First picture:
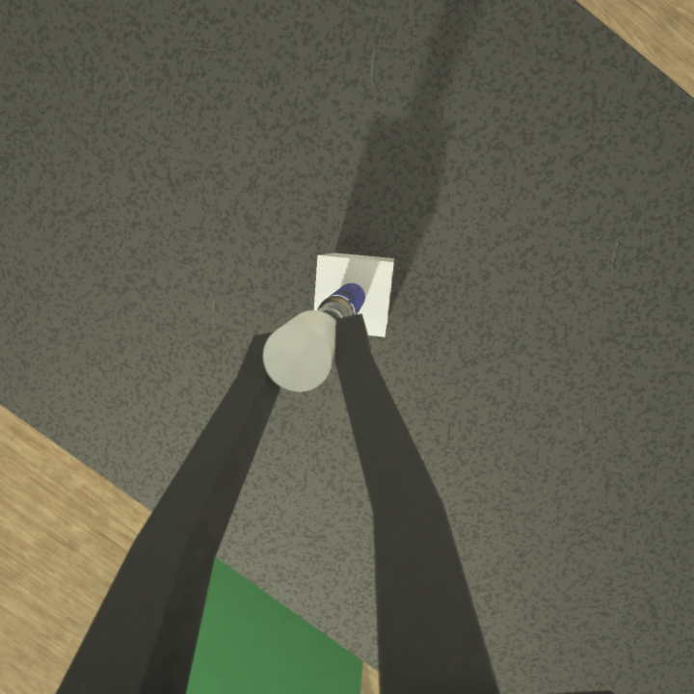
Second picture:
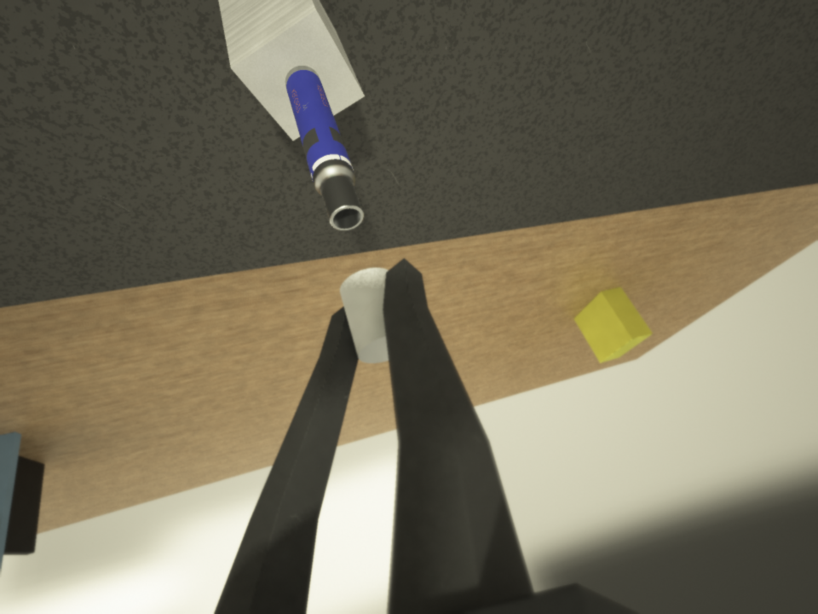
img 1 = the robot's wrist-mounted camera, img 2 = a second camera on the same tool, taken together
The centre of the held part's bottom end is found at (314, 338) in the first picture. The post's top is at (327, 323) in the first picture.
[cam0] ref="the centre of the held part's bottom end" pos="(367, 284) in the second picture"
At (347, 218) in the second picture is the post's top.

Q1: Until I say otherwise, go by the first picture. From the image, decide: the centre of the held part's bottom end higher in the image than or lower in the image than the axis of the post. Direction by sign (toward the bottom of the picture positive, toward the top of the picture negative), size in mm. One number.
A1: -0.5
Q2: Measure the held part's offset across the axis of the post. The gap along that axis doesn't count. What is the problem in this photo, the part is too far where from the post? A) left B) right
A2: B
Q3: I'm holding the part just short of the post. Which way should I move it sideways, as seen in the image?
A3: Left.
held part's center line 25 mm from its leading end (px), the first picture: (298, 357)
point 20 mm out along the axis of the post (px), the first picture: (319, 333)
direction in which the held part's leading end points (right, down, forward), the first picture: [0.12, -0.24, 0.96]
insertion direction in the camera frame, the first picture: [0.12, -0.24, 0.96]
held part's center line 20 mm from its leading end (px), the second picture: (382, 332)
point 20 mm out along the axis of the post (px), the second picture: (359, 257)
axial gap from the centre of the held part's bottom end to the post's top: 32.1 mm
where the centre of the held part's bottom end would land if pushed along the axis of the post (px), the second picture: (346, 220)
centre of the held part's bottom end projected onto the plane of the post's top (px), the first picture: (329, 322)
